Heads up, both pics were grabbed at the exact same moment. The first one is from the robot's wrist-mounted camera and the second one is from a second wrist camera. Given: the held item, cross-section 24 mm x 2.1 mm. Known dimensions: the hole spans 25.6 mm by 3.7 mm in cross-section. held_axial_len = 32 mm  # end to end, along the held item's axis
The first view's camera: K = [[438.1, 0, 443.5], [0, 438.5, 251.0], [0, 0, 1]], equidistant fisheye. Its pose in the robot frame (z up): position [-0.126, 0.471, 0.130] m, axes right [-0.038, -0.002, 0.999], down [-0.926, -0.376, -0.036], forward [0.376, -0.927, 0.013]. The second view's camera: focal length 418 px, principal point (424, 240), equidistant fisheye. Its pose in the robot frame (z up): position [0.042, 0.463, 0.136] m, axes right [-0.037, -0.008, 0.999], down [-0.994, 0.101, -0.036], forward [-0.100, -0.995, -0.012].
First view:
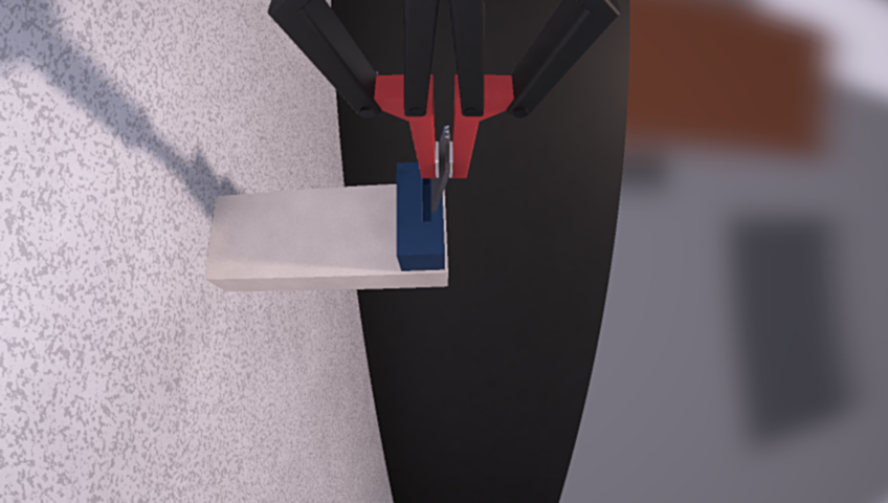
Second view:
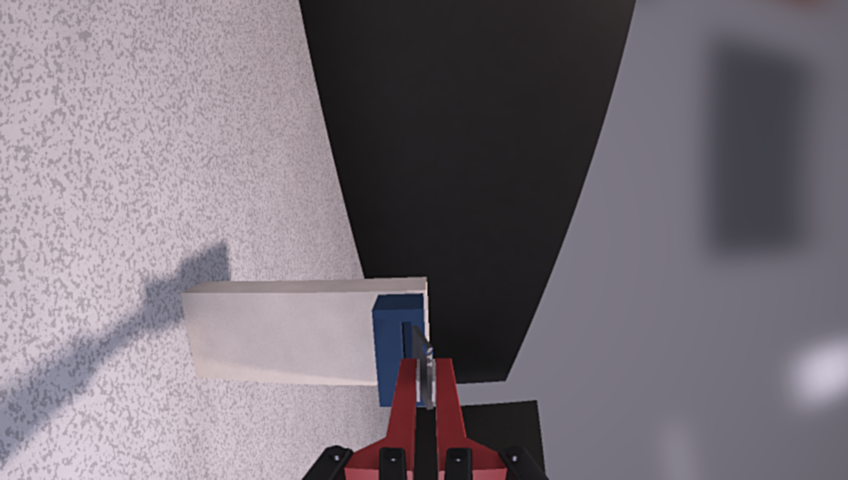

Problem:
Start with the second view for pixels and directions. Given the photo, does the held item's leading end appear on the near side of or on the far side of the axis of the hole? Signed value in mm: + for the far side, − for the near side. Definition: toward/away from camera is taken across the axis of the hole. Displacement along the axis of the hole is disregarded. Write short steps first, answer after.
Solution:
The second view: leading end at (414, 352), hole at (407, 350)
The first view: leading end at (433, 190), hole at (426, 195)
Let g be the gap along the axis, d the offset away from the second view's camera, and s the offset to the right in the second view
s ≈ 3.4 mm
In the second view it looks 0.6 mm out along the axis: 0.4 g + 0.92 d - 0.02 s = 0.6
In the first view it looks 2.4 mm out along the axis: 0.45 g - 0.88 d - 0.16 s = 2.4
Solving: g = 4.3 mm, d = -1.1 mm
So: -1.1
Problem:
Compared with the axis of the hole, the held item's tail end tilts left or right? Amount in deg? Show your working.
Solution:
Leading end at (414, 352)
30 mm back along its center line: (428, 377)
If it were straight, that would be at (412, 385)
The difference has a component of 15.2 px right
At about 2.79 px/mm, that's 15.2 / 2.79 = 5.4 mm
Its tail end leans asin(5.4 / 30) = 10° that way, so its leading end points left
So: Right, 10 degrees
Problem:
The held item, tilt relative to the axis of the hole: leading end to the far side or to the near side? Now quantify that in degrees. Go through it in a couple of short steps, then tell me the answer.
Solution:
Leading end at (414, 352)
30 mm back along its center line: (428, 377)
If it were straight, that would be at (412, 385)
The difference has a component of 8.6 px to the near side
At about 2.43 px/mm, that's 8.6 / 2.43 = 3.5 mm
Its tail end leans asin(3.5 / 30) = 7° that way, so its leading end points to the far side
So: Far side, 7 degrees
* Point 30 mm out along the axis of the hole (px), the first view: (423, 163)
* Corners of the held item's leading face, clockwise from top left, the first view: (431, 168), (435, 169), (435, 212), (431, 212)
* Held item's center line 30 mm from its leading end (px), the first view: (446, 150)
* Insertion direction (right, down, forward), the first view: [0.00, 0.33, 0.94]
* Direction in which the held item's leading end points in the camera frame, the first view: [-0.19, 0.42, 0.89]
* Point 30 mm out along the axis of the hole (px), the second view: (403, 381)
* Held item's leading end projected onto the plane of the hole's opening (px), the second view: (415, 348)
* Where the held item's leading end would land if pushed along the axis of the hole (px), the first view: (433, 194)
